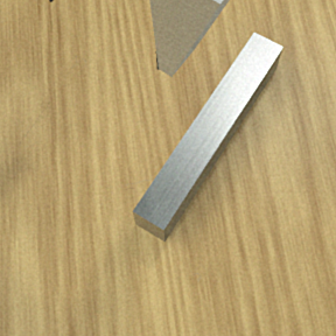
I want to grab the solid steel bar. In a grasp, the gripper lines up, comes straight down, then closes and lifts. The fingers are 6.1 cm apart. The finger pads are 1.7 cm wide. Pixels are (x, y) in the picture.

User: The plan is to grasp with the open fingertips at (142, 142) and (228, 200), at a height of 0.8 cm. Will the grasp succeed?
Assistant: Yes.
